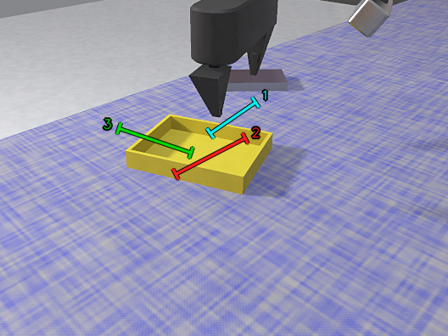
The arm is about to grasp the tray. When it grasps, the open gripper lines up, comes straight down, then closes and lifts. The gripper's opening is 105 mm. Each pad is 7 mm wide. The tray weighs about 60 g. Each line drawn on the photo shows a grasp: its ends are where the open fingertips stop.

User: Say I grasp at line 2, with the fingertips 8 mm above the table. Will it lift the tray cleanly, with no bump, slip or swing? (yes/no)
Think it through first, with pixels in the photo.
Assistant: Open fingertips: (175, 174) and (245, 138)
Way in: a finger hits the tray at (244, 128).
Answer: no
